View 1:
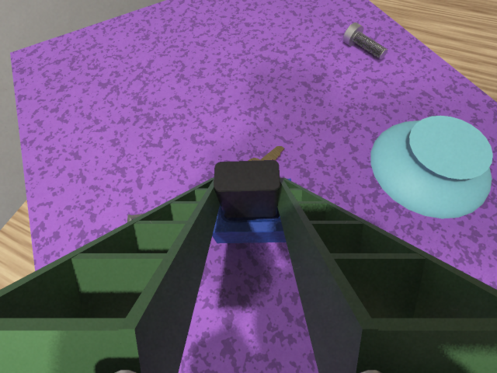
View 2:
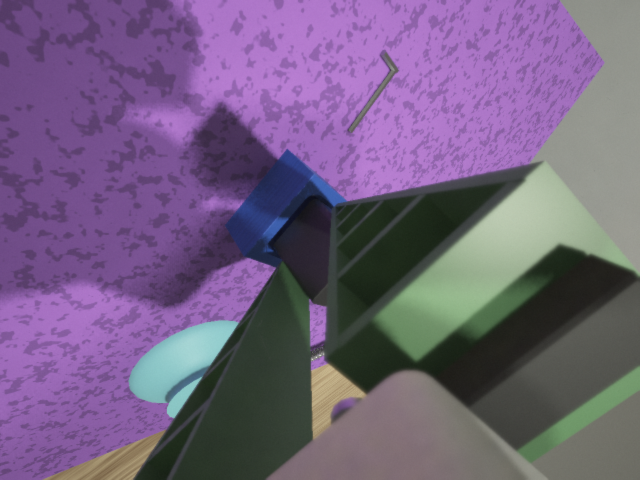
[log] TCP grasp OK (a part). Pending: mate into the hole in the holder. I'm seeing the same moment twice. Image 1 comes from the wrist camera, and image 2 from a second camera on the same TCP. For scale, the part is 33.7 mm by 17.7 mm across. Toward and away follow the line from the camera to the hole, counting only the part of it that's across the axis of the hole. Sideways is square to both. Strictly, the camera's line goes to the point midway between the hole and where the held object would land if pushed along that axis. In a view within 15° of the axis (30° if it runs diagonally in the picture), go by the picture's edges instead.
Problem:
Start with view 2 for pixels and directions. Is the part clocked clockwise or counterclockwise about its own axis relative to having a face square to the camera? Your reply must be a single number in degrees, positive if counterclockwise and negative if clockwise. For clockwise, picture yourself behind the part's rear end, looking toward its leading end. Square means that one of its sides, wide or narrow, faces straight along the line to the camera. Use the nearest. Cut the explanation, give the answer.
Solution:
14
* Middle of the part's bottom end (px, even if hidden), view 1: [250, 204]
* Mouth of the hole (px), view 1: [252, 204]
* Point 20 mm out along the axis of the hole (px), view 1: [250, 191]
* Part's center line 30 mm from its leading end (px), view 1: [247, 183]
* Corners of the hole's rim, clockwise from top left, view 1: [224, 191], [279, 189], [281, 218], [223, 219]
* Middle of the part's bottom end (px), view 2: [302, 227]
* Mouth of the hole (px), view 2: [300, 229]
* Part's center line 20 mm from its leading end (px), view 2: [322, 252]
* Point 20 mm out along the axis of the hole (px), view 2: [321, 253]
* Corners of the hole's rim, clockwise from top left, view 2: [312, 195], [333, 210], [290, 259], [266, 249]
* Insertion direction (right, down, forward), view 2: [-0.53, -0.61, 0.58]
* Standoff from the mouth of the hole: 0.2 mm
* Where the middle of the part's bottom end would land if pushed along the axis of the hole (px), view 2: [302, 227]
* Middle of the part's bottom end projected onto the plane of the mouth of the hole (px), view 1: [250, 204]
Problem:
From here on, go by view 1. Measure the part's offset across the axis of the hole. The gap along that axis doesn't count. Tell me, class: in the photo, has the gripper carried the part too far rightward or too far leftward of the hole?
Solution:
It has carried it too far leftward.
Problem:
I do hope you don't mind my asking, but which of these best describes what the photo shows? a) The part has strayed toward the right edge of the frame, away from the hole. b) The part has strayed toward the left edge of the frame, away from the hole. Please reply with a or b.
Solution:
b
